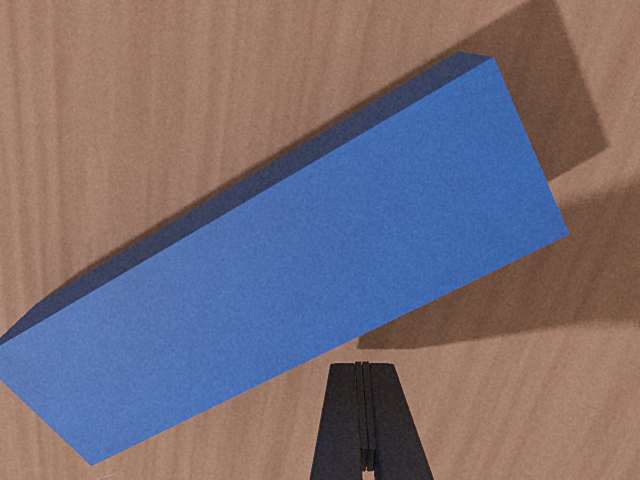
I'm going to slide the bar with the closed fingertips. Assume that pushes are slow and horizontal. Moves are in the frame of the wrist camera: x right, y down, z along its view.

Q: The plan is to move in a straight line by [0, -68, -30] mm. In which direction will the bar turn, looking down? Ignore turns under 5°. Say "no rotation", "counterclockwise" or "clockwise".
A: counterclockwise
